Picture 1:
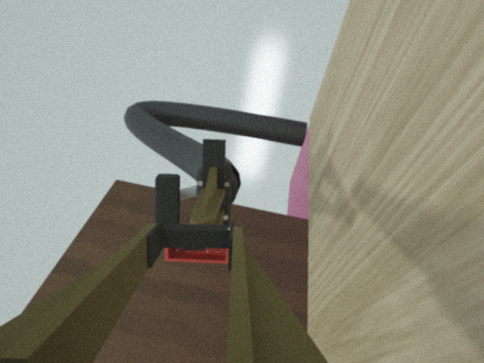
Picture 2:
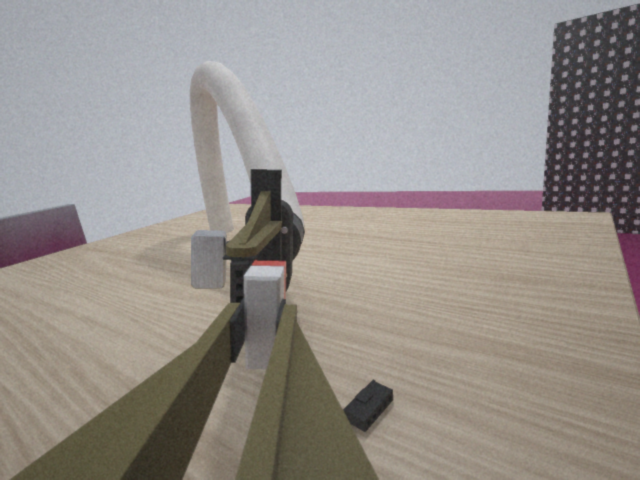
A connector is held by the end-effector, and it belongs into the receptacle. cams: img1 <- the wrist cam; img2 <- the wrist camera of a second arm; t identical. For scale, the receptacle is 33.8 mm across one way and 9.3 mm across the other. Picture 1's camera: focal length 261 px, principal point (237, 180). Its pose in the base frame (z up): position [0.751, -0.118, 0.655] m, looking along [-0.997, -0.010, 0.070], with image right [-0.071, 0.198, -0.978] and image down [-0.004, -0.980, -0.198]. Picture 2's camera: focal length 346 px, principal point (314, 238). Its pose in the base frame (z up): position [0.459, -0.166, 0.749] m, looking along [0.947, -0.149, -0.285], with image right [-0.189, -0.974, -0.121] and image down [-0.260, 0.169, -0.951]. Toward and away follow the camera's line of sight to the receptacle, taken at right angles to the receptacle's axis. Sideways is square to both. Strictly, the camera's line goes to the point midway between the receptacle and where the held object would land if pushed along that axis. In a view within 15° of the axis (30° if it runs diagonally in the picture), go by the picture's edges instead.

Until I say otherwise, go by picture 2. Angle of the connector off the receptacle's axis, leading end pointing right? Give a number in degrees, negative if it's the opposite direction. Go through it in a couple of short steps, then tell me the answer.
Leading end at (239, 299)
10 mm back along its center line: (240, 293)
If it were straight, that would be at (244, 292)
The difference has a component of 2.5 px left
At about 2.08 px/mm, that's 2.5 / 2.08 = 1.2 mm
Its rear end leans asin(1.2 / 10) = 7° that way, so its leading end points right
So: 7
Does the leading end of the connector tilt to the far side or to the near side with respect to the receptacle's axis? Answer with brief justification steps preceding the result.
Leading end at (239, 299)
10 mm back along its center line: (240, 293)
If it were straight, that would be at (244, 292)
The difference has a component of 2.7 px to the far side
At about 1.95 px/mm, that's 2.7 / 1.95 = 1.4 mm
Its rear end leans asin(1.4 / 10) = 8° that way, so its leading end points to the near side
So: Near side
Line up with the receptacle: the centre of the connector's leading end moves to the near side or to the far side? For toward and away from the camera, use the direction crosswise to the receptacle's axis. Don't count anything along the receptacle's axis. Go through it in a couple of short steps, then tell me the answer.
Picture 2: leading end at (239, 299), receptacle at (270, 302)
Picture 1: leading end at (197, 231), receptacle at (196, 252)
Let g be the gap along the axis, d the offset away from picture 2's camera, and s the offset to the right in picture 2
s ≈ -13.0 mm
In picture 2 it looks -3.5 mm out along the axis: 0.38 g - 0.92 d - 0.1 s = -3.5
In picture 1 it looks -3.3 mm across the axis (right is positive): 0.75 d + 0.66 s = -3.3
Solving: g = 4.4 mm, d = 7.0 mm
So: Near side
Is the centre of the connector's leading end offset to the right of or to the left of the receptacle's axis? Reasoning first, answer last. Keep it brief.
Leading end at (239, 299), receptacle at (270, 302)
Gap along the axis ≈ 4.4 mm
Pushed straight in, it lands at (237, 303)
Its miss has a component of 29.3 px left
Scale that way ≈ 2.26 px/mm
Offset = 29.3 / 2.26 = 13.0 mm
So: Left
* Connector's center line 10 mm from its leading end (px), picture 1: (195, 236)
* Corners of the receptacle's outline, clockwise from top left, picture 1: (167, 243), (226, 246), (225, 260), (168, 258)
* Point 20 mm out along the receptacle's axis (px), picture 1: (190, 270)
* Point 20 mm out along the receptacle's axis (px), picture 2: (275, 287)
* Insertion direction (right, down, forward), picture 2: [-0.01, 0.19, -0.98]
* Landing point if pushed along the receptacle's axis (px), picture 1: (198, 228)
